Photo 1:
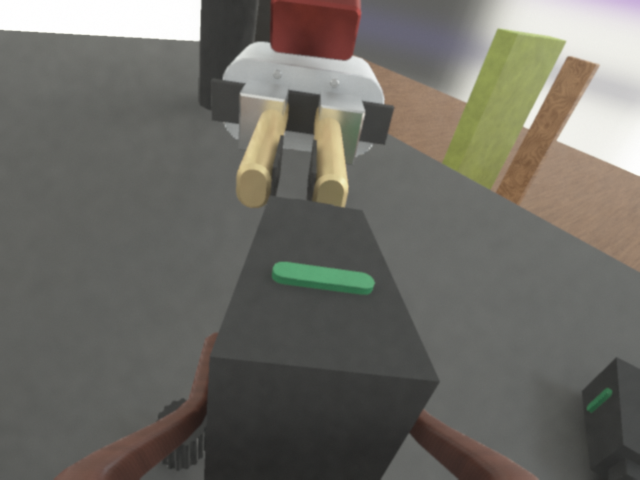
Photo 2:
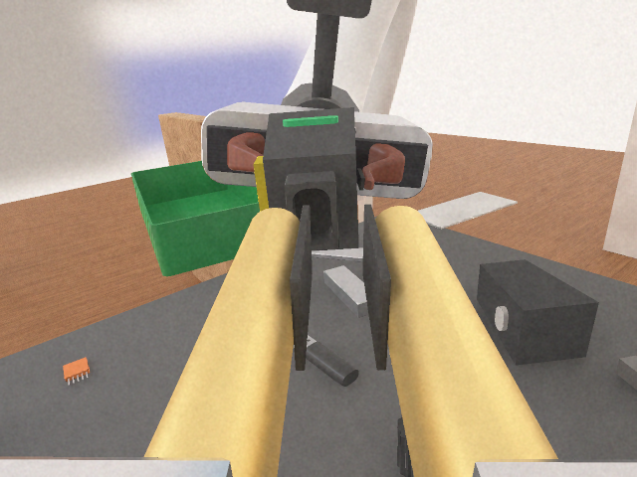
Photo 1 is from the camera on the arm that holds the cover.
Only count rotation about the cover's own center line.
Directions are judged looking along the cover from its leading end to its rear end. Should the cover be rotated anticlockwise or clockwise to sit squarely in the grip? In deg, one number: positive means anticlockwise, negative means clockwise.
-9

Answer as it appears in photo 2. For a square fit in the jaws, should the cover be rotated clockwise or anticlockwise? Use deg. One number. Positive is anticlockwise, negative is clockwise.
-9

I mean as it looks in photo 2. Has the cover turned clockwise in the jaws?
no

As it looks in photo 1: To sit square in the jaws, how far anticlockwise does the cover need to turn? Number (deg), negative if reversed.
9
